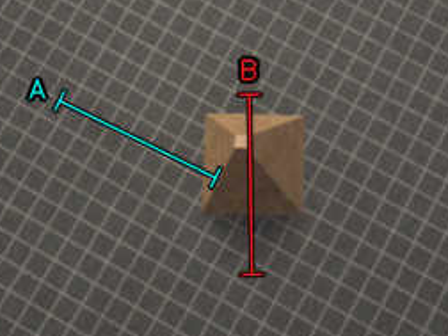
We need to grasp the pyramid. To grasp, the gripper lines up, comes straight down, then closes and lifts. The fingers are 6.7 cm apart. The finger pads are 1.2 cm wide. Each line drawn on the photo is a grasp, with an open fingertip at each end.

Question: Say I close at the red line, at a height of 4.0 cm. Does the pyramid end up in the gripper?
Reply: Yes.
